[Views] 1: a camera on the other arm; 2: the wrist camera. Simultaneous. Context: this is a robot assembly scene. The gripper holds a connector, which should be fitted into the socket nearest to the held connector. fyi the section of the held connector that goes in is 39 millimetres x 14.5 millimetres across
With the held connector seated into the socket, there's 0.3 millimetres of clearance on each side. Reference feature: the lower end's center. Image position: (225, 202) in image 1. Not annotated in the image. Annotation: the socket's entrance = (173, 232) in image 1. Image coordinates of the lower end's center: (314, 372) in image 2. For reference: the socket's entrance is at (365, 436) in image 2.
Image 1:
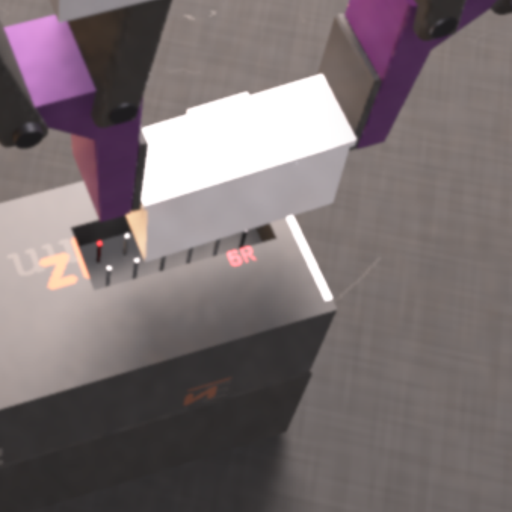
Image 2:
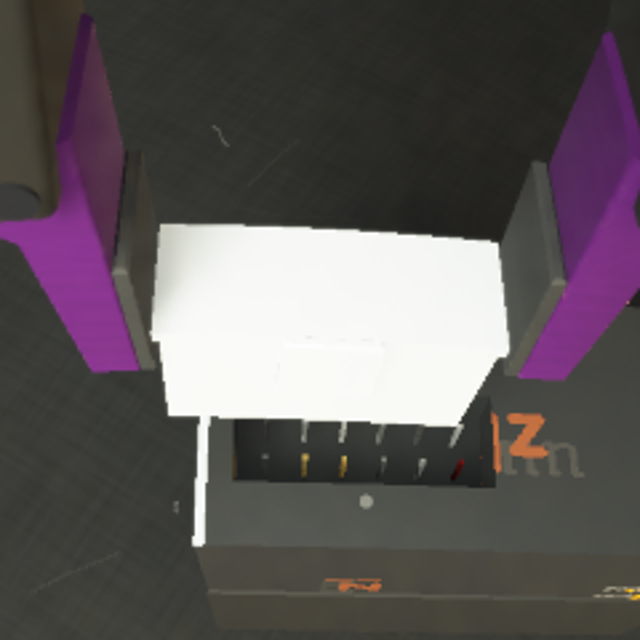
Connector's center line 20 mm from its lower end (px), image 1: (234, 148)
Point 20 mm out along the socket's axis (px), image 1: (182, 181)
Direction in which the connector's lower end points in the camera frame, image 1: [0.04, 0.50, 0.87]
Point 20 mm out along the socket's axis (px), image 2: (378, 379)
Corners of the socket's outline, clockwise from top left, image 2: (235, 388), (490, 396), (496, 488), (231, 481)
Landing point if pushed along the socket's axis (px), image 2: (310, 413)
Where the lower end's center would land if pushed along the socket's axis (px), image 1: (217, 237)
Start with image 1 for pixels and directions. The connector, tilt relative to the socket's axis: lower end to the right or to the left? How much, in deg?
Right, 2.4°
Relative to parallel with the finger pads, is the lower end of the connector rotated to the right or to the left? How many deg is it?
Right, 3.1°
